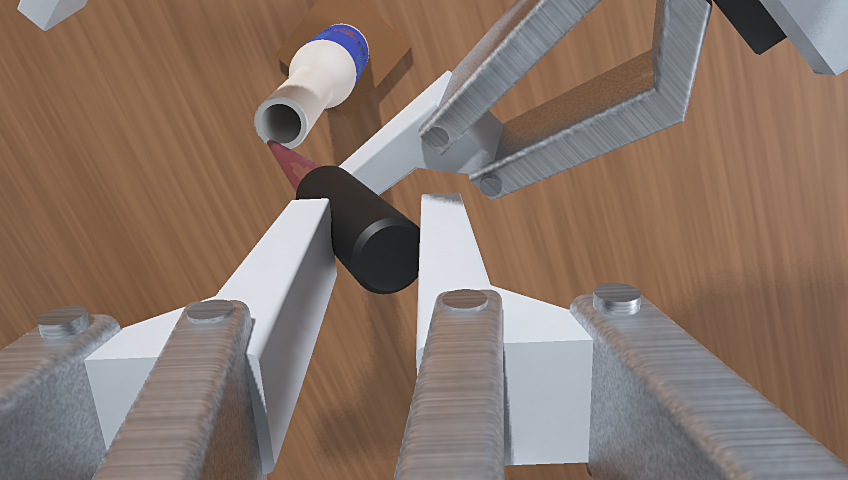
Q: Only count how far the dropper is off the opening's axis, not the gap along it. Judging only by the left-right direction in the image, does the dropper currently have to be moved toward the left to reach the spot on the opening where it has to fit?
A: No
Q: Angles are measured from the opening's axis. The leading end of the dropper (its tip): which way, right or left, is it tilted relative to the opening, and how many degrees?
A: Left, 24°
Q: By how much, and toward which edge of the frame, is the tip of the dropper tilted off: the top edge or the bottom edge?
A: 2° toward the bottom edge
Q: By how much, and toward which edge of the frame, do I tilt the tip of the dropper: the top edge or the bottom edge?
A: 2° toward the top edge
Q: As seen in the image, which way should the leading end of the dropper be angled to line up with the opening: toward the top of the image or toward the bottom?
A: top
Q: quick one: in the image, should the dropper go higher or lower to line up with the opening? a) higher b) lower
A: a
